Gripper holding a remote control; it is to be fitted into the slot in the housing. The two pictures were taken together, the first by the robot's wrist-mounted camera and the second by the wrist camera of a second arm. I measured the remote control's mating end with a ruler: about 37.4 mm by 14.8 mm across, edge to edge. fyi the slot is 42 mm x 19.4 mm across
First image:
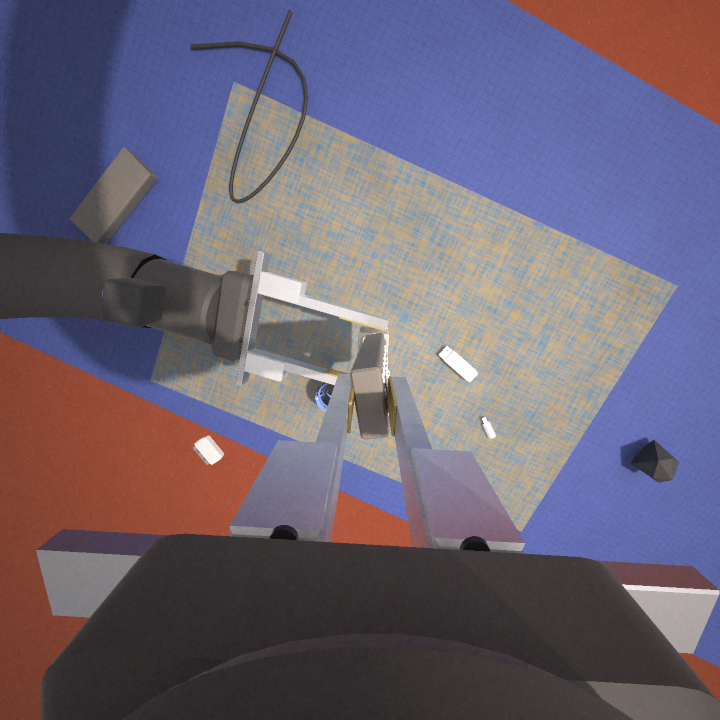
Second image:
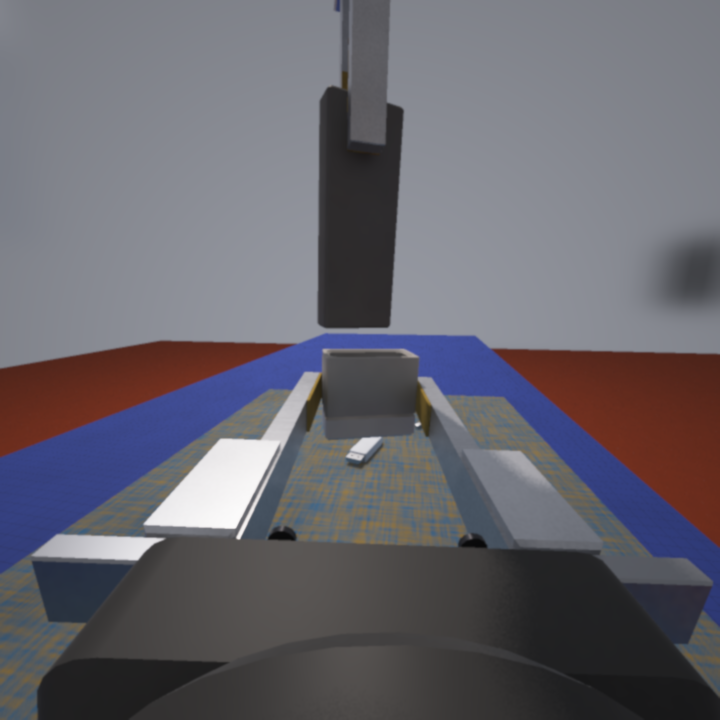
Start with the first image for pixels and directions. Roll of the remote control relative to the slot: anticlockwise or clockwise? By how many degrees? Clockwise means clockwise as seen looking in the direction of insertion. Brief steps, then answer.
Across its tip, its midline runs from (370, 357) to (385, 355)
Matched to the slot, that would run from (369, 355) to (385, 357)
So it's rolled about 12° anticlockwise
Answer: anticlockwise, 12°
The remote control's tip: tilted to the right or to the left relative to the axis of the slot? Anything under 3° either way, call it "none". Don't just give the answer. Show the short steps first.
Tip at (377, 356)
50 mm back along its center line: (374, 374)
If it were straight, that would be at (377, 374)
The difference has a component of 2.5 px to the left
At about 1.53 px/mm, that's 2.5 / 1.53 = 1.6 mm
Its back end leans asin(1.6 / 50) = 2° that way, so its tip points to the right
Answer: none
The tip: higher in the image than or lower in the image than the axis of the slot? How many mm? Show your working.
Tip at (377, 356), slot at (371, 361)
Gap along the axis ≈ 13.4 mm
Pushed straight in, it lands at (377, 352)
Its miss has a component of 8.6 px toward the top of the picture
Scale that way ≈ 1.14 px/mm
Offset = 8.6 / 1.14 = 7.5 mm
Answer: higher, 7.5 mm
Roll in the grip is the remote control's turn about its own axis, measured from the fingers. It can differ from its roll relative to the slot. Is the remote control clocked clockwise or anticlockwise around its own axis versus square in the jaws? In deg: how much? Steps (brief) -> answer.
Across its tip, its midline runs from (370, 357) to (385, 355)
Square in the fingers, that would run from (369, 355) to (385, 357)
So it's rolled about 12° anticlockwise
Answer: anticlockwise, 12°
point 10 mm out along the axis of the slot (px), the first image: (371, 364)
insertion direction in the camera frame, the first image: [0.05, -0.26, 0.97]
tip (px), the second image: (354, 326)
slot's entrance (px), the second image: (369, 352)
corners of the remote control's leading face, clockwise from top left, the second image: (319, 325), (378, 324), (388, 327), (326, 328)
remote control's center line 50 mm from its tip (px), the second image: (357, 226)
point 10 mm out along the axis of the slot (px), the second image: (369, 334)
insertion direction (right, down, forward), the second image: [-0.03, 0.98, 0.21]
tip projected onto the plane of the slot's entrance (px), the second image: (353, 351)
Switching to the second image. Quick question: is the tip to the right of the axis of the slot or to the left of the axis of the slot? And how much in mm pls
left, 8.5 mm
